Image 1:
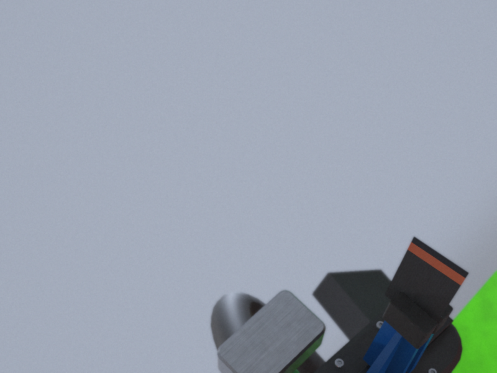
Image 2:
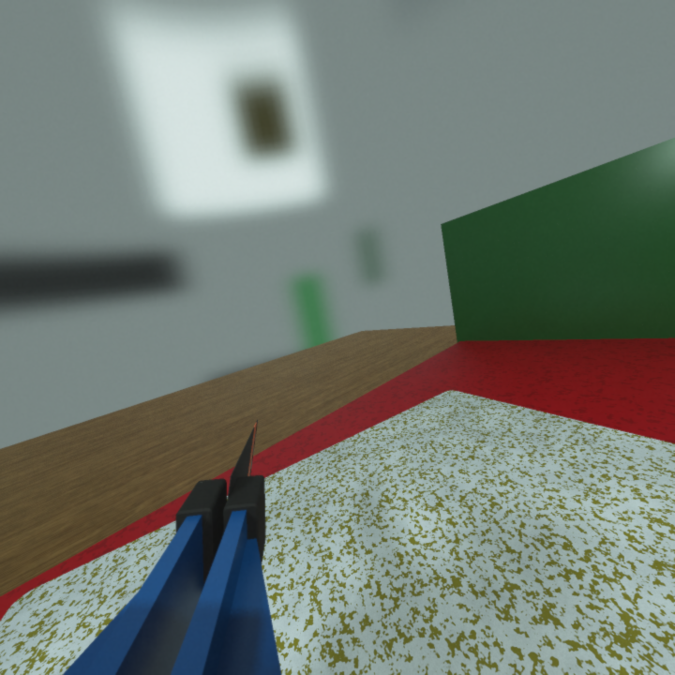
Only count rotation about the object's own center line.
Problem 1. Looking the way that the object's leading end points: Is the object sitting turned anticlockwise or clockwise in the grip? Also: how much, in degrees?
Clockwise, 9°

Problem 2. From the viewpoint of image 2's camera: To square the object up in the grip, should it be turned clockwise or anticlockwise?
Anticlockwise

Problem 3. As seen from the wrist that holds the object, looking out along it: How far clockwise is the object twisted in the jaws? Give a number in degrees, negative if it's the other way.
9
